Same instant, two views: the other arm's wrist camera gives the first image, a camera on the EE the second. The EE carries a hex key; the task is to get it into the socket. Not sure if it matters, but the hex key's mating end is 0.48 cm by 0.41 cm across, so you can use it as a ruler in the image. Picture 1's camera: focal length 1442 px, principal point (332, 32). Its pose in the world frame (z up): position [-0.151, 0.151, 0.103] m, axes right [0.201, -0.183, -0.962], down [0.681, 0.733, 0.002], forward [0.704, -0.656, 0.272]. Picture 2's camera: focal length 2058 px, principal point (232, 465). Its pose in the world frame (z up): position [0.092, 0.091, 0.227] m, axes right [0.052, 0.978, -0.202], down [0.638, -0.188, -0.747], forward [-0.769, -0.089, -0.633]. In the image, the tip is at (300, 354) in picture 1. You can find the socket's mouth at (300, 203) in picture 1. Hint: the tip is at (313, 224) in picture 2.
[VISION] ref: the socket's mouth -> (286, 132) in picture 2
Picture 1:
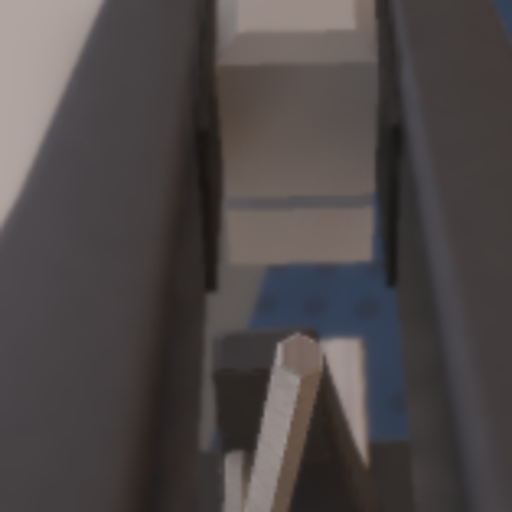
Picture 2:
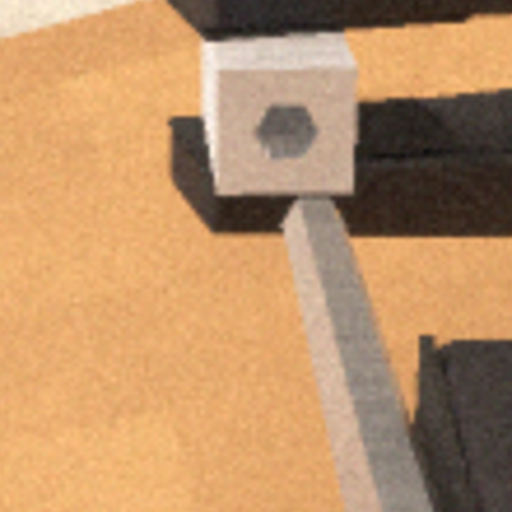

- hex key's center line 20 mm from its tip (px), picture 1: (278, 455)
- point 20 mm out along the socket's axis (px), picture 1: (302, 341)
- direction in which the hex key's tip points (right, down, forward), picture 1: [0.13, -0.68, -0.72]
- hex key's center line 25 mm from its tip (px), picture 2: (339, 318)
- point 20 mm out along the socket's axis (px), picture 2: (310, 217)
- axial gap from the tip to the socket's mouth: 22.1 mm
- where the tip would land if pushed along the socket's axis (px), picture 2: (286, 129)
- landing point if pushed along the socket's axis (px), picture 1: (297, 203)

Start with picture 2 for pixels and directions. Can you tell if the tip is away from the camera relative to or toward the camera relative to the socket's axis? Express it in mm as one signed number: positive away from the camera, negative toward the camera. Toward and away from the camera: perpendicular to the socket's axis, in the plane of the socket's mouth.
-0.2

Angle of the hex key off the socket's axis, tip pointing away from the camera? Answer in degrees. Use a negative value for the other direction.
8

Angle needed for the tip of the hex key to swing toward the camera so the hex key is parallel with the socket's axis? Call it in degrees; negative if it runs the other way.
8

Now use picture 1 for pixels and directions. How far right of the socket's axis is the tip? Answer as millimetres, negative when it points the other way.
-0.2

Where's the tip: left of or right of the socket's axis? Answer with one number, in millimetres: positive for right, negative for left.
-0.2

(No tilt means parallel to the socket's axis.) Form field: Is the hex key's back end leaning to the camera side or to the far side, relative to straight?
The back end leans 2° to the far side.

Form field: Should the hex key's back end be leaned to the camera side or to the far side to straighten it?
The back end should be leaned 2° to the camera side.
